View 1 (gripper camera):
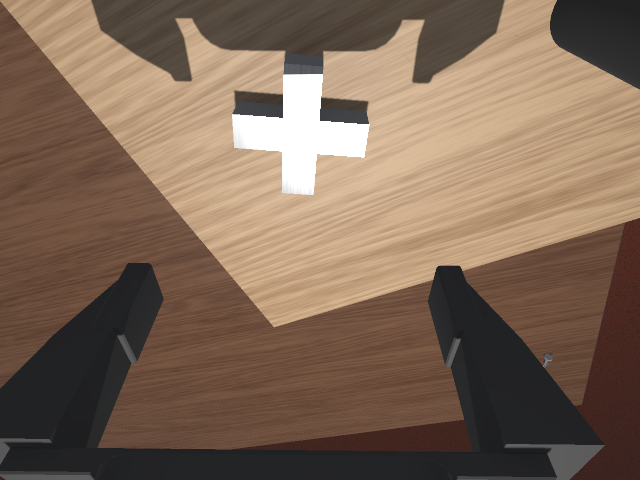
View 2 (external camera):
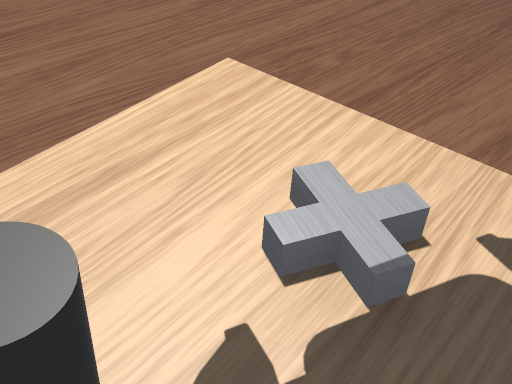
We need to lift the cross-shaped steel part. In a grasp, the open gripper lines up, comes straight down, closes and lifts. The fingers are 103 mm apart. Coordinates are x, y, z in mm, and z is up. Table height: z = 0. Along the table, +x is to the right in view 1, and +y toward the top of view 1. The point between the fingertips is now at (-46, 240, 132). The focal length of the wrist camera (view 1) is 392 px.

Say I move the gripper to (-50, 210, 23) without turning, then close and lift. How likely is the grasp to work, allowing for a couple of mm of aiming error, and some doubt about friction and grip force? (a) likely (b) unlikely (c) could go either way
b

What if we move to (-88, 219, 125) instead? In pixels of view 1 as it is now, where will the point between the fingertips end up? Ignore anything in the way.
(199, 306)

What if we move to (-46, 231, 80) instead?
(301, 221)

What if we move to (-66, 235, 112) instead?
(251, 257)

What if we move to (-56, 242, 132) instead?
(268, 280)

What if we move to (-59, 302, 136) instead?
(236, 131)

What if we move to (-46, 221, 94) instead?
(300, 255)

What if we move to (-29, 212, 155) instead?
(338, 380)
